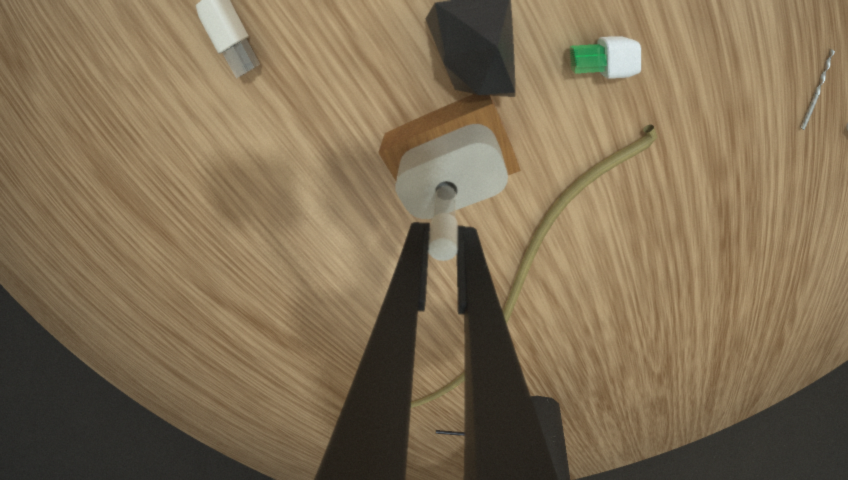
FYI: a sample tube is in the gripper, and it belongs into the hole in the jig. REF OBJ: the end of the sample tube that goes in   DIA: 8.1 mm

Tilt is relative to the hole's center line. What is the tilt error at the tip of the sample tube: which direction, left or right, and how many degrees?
Right, 1.7°

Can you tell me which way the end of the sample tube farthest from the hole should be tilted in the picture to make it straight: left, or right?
Right

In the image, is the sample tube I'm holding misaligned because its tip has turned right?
Yes
